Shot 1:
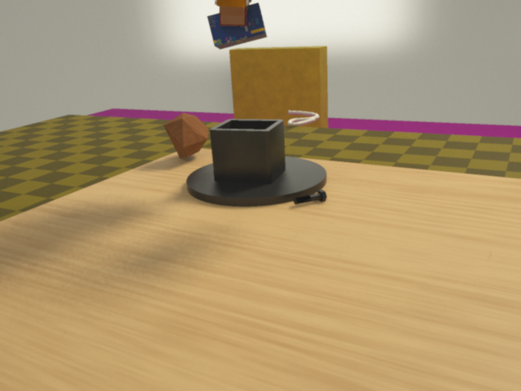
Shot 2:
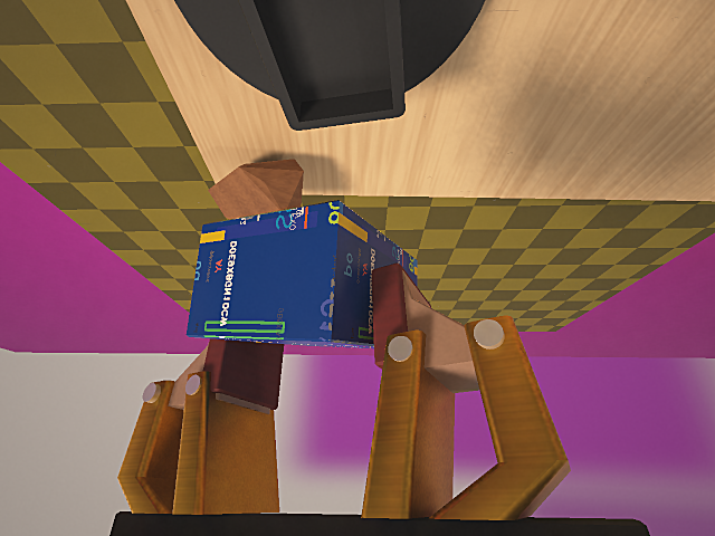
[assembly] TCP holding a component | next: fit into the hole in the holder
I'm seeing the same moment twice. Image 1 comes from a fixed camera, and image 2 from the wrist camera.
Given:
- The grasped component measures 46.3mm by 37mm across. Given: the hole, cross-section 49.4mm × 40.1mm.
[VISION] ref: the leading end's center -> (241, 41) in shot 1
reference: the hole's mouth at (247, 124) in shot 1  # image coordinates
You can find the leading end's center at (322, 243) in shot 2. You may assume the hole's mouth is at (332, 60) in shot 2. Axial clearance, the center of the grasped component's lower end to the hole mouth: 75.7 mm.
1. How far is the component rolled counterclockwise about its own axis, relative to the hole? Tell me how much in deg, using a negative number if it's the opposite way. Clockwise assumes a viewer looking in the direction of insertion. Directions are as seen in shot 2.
18

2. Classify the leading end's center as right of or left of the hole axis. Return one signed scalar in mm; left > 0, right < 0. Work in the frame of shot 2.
0

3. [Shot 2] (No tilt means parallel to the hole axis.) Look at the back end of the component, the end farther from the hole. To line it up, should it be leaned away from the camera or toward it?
Toward it
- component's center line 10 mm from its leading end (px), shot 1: (239, 30)
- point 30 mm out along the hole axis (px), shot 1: (245, 92)
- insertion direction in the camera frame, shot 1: [0.06, 0.94, 0.33]
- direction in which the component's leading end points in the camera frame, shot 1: [0.24, 0.95, 0.19]
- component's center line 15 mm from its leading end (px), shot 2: (318, 299)
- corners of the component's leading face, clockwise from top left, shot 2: (205, 223), (338, 199), (415, 258), (312, 267)
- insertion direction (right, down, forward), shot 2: [0.02, -0.89, 0.45]
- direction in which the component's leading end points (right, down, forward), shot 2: [0.05, -0.97, 0.23]
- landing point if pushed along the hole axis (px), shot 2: (332, 60)
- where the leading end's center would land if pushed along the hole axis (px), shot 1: (247, 124)
